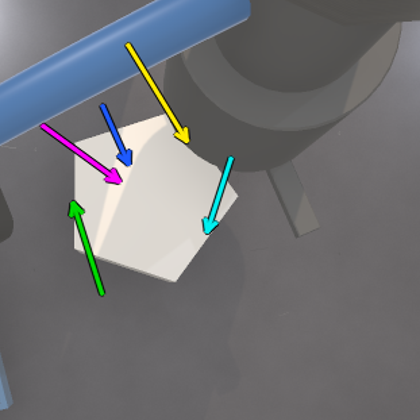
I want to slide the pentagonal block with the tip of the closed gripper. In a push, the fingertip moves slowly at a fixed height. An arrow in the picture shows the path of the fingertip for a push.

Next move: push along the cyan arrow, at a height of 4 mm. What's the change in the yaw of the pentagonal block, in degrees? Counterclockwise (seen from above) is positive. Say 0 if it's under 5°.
-28
